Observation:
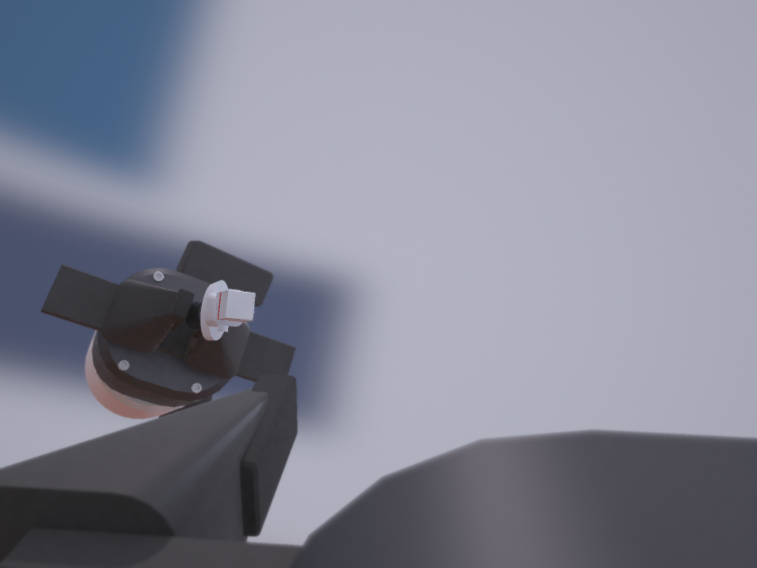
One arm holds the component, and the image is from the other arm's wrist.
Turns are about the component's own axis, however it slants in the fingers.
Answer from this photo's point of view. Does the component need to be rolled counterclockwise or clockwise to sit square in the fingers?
clockwise
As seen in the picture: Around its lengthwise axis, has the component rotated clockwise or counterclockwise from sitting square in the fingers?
counterclockwise
